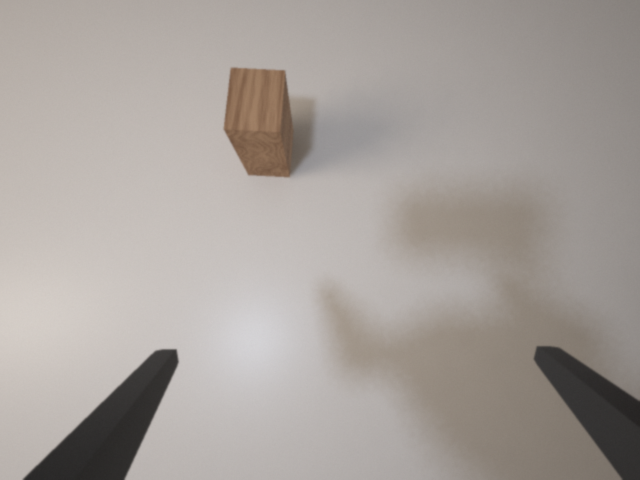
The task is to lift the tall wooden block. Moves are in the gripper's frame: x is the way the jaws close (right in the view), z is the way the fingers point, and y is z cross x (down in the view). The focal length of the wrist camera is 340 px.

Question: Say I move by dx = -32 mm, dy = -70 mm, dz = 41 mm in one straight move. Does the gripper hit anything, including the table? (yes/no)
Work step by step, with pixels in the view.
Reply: Path of the gripper's tip: [357, 353] to [242, 67]
Height above the table: 160 mm to 160 mm
Nothing is in the way.
Answer: no
